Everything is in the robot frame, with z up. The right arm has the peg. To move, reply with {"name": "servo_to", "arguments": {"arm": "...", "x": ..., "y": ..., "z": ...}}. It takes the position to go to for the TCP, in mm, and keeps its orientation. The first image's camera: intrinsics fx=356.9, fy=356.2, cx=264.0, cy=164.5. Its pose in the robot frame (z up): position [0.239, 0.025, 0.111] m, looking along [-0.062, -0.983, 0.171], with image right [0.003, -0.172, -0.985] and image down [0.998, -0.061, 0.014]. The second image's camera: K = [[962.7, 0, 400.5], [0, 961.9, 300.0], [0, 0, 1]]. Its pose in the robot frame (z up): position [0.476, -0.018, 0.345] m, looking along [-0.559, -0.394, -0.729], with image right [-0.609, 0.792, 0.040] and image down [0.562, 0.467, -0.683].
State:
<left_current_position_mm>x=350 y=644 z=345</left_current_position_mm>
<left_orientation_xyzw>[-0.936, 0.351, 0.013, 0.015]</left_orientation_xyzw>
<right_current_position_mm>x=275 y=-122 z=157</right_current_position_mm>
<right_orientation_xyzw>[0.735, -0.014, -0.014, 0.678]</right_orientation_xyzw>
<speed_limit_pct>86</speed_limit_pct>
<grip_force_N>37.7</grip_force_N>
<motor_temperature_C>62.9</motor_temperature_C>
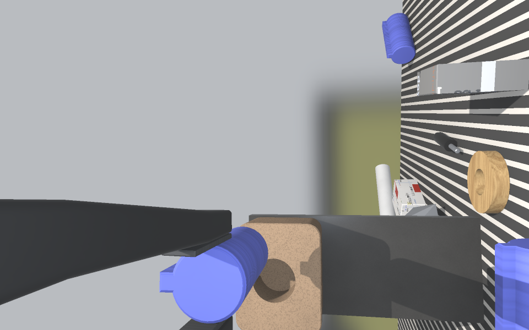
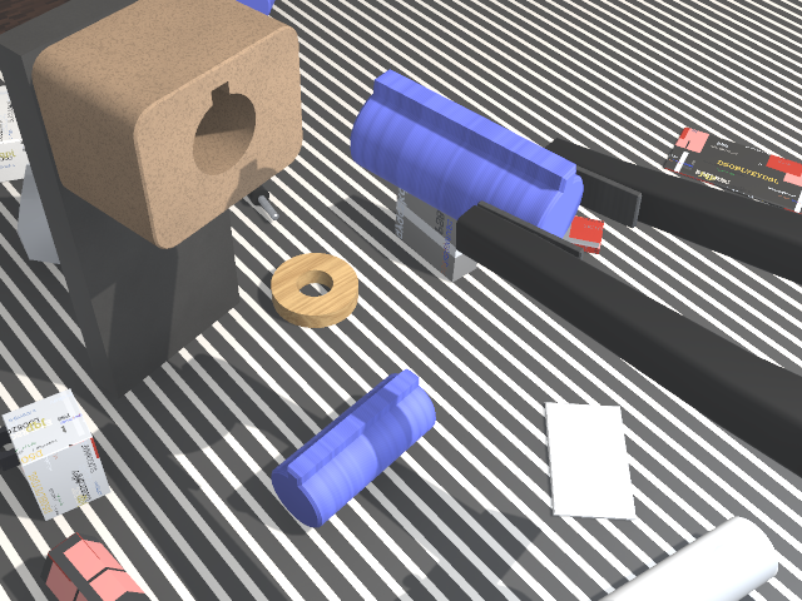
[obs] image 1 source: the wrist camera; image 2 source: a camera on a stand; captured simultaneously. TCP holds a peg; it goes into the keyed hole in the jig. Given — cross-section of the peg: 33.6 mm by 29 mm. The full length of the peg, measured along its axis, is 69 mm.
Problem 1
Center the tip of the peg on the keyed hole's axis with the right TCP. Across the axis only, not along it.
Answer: {"name": "servo_to", "arguments": {"arm": "right", "x": 301, "y": -122, "z": 146}}
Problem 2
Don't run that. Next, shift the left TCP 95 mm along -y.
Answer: {"name": "servo_to", "arguments": {"arm": "left", "x": 350, "y": 549, "z": 345}}
